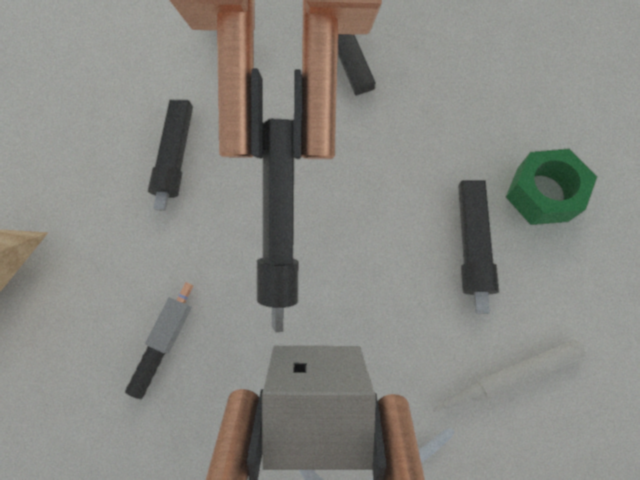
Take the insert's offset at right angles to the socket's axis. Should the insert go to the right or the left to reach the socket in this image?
The right

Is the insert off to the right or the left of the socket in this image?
The left

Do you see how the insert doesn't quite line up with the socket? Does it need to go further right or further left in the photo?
It needs to go further right.

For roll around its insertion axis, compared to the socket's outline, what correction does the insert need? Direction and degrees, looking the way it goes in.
Clockwise 17°

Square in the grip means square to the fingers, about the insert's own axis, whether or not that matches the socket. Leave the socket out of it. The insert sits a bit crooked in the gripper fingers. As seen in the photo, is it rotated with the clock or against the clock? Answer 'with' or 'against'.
against

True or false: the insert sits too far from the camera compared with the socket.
True

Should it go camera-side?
Yes.
